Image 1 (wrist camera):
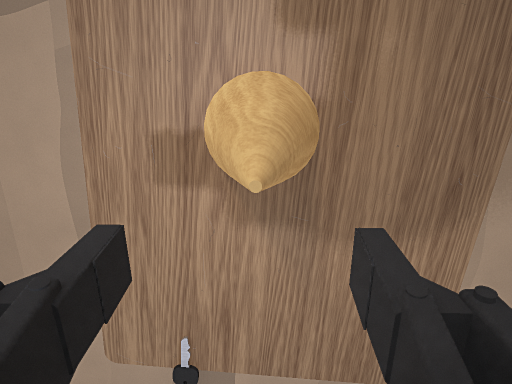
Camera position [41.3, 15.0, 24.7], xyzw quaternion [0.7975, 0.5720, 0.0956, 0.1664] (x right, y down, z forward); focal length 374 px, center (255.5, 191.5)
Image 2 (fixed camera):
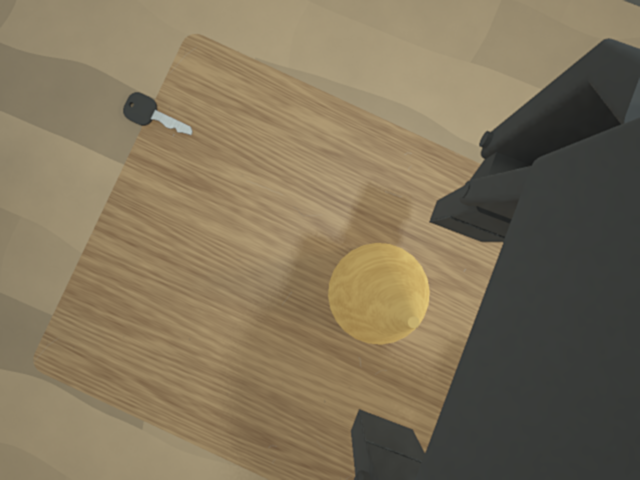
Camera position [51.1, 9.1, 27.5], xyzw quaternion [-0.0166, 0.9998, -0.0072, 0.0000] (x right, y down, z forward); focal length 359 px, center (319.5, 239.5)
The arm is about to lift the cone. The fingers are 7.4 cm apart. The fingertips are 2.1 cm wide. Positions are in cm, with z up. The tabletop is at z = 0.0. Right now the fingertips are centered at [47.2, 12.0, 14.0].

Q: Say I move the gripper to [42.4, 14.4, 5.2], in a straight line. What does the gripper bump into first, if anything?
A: Nothing

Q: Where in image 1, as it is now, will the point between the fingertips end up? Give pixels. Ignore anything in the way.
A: [266, 68]

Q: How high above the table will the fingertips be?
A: 5.2 cm
